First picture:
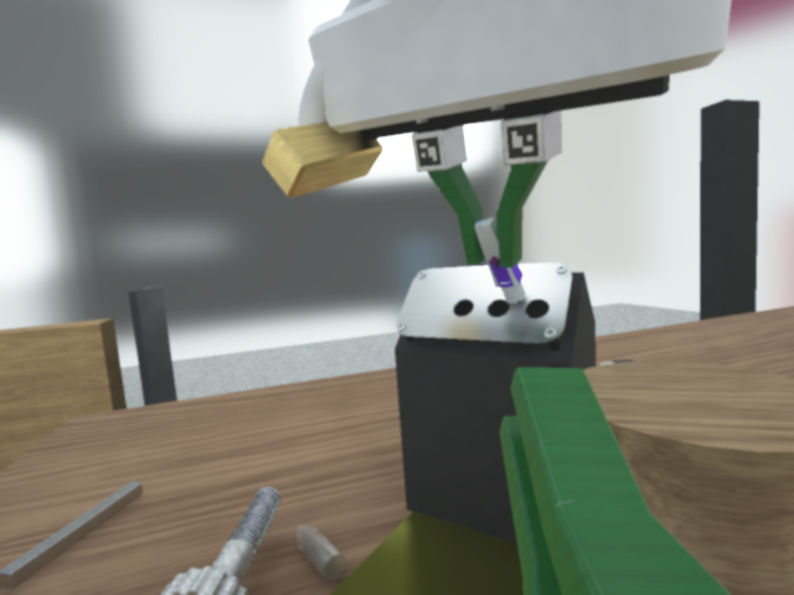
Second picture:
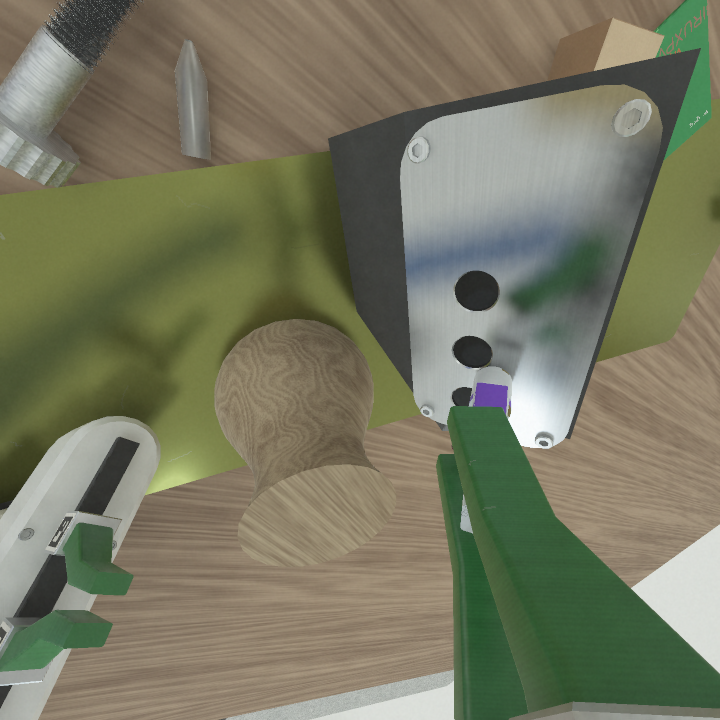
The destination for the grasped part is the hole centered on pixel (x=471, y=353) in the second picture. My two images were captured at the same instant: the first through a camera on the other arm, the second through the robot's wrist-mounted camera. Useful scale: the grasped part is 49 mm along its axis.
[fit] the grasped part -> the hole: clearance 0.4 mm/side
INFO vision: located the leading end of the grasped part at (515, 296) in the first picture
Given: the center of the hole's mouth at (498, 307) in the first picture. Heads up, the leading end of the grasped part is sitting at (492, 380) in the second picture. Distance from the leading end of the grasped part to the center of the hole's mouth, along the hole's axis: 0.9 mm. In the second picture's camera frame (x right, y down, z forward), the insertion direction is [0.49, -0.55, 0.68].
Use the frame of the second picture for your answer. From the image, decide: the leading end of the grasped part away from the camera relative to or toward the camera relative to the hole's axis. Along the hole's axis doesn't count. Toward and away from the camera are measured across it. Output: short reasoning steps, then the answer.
The second picture: leading end at (492, 380), hole at (471, 353)
The first picture: leading end at (515, 296), hole at (498, 307)
Let g be the gap along the axis, d the offset away from the second picture's camera, and s the offset to the right in the second picture
s ≈ 8.7 mm
In the second picture it looks 5.3 mm out along the axis: 0.58 g + 0.81 d - 0.06 s = 5.3
In the first picture it looks 1.8 mm out along the axis: 0.64 g - 0.54 d + 0.54 s = 1.8
Solving: g = 1.0 mm, d = 6.5 mm
Answer: away

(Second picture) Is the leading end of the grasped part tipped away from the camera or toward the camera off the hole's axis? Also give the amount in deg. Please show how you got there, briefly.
Leading end at (492, 380)
10 mm back along its center line: (490, 399)
If it were straight, that would be at (485, 400)
The difference has a component of 2.5 px toward the camera
At about 2.58 px/mm, that's 2.5 / 2.58 = 1.0 mm
Its tail end leans asin(1.0 / 10) = 6° that way, so its leading end points away from the camera
Answer: away, 6°

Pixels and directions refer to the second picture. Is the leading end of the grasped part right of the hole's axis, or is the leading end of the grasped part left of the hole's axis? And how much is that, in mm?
right, 8.7 mm

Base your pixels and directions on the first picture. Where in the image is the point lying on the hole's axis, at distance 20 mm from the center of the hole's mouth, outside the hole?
(486, 284)

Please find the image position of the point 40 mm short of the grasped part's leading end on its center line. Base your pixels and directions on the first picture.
(490, 237)

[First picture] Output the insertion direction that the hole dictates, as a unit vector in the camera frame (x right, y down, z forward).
[0.44, 0.60, 0.67]

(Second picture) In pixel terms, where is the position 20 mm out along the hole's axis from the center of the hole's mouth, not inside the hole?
(453, 392)

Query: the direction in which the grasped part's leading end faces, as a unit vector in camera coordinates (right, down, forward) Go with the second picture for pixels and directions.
[0.39, -0.50, 0.77]

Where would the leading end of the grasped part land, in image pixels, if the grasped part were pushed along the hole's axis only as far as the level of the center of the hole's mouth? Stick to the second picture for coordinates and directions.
(493, 378)

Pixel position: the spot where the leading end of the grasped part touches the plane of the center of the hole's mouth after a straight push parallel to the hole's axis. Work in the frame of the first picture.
(516, 297)
